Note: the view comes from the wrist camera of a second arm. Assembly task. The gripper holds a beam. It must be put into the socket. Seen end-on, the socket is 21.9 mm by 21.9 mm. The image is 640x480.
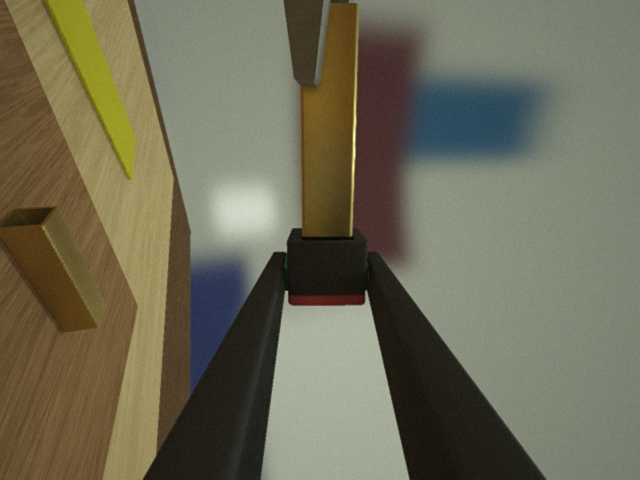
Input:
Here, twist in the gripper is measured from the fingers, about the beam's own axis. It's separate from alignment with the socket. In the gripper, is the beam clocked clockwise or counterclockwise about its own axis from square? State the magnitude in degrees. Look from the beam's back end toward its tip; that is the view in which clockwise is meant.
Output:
Counterclockwise, 17°

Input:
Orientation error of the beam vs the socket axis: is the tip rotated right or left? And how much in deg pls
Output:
0°

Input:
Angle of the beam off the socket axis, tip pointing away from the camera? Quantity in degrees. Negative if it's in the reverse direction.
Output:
0

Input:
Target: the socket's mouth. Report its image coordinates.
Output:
[326, 234]

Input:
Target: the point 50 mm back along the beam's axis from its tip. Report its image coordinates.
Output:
[327, 103]

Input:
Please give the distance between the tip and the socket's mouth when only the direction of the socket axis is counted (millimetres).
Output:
1.4 mm

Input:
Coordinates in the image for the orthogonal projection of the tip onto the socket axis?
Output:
[326, 231]

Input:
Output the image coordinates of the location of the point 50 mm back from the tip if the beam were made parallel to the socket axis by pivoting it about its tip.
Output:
[327, 103]

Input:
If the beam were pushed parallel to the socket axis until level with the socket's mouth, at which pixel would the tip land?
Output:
[326, 234]

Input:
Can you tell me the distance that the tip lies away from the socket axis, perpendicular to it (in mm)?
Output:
0.2 mm
